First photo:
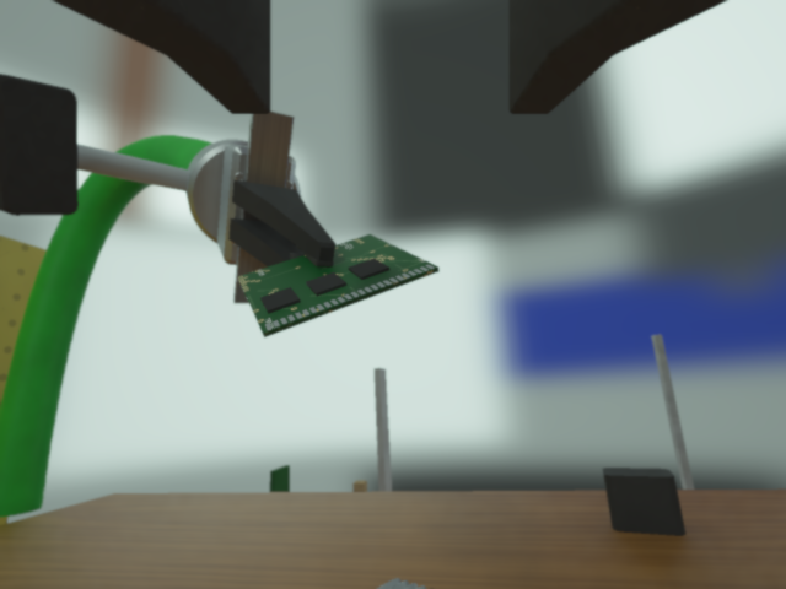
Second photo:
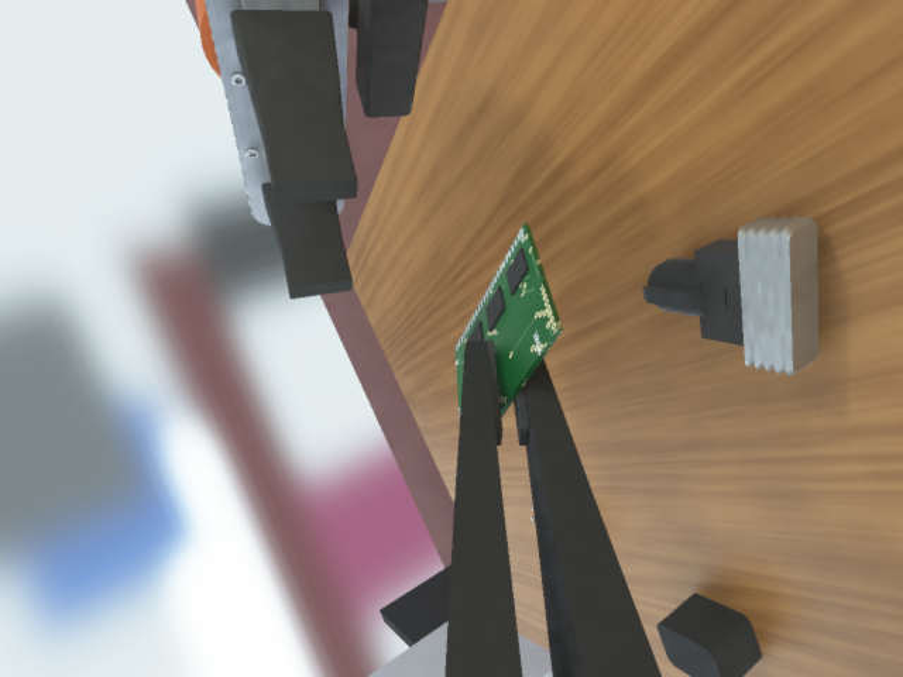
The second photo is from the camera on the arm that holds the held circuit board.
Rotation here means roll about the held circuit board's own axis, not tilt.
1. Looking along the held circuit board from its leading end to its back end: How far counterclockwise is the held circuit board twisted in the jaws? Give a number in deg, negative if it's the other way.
23
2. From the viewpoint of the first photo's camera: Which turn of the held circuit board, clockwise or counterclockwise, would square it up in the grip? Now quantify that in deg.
23° clockwise
